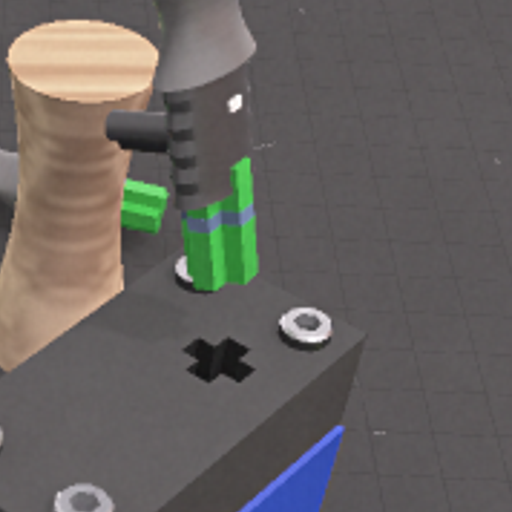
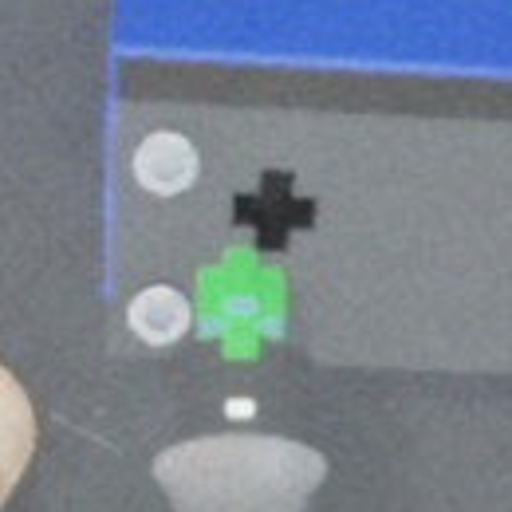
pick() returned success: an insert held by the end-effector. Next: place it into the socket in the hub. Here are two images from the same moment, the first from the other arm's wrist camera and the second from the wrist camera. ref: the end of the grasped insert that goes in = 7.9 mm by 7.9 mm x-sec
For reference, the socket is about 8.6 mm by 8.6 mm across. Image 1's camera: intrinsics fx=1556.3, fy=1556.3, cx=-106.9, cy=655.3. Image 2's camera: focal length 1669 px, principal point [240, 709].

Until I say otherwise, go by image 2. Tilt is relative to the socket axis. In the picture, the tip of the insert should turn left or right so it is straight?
left

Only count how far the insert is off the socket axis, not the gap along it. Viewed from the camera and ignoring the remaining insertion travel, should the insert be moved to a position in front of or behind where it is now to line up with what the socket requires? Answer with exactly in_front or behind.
in_front

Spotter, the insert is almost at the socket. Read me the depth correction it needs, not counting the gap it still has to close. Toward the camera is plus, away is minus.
+3 mm

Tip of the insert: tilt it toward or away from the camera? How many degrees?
Away, 17°

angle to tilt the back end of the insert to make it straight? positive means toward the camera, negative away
+17°

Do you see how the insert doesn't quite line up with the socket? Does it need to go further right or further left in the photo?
It needs to go further right.

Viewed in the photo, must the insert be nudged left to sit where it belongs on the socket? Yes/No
No
